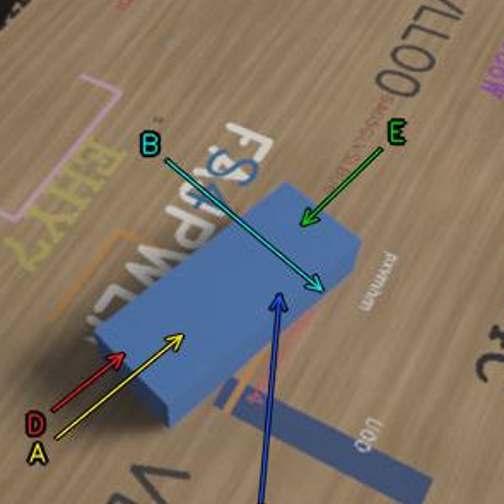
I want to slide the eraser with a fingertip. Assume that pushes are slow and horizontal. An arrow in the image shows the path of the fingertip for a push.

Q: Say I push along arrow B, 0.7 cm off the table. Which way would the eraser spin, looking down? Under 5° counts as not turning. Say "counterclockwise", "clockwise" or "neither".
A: clockwise
